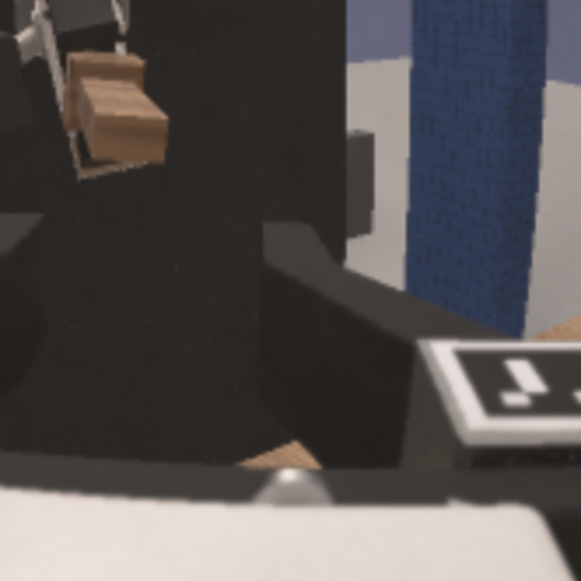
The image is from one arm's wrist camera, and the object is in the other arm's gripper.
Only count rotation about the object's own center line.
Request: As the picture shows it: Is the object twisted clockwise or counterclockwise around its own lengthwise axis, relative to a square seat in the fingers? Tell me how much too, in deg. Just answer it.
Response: Clockwise, 17°
